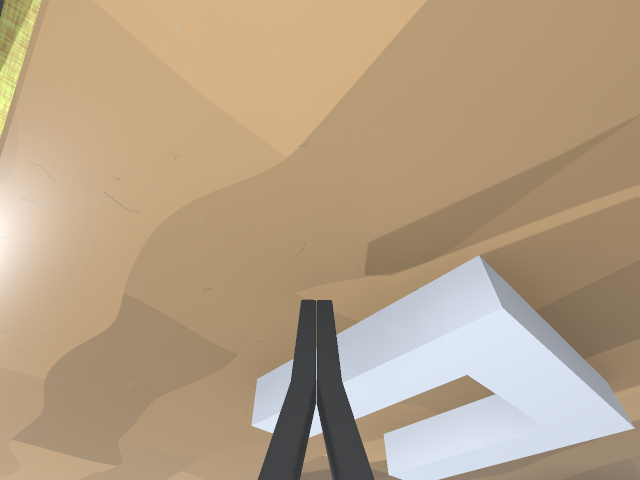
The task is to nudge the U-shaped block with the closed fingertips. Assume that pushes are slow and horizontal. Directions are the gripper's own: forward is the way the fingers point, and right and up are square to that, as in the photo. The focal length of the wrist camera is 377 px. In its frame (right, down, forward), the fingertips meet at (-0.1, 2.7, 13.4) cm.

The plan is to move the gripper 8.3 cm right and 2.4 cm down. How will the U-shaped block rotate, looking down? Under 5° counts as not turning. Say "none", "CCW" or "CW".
CW

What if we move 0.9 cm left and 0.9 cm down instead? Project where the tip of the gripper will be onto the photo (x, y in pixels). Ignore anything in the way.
(291, 329)

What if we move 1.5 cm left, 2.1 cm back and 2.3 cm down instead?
(275, 401)
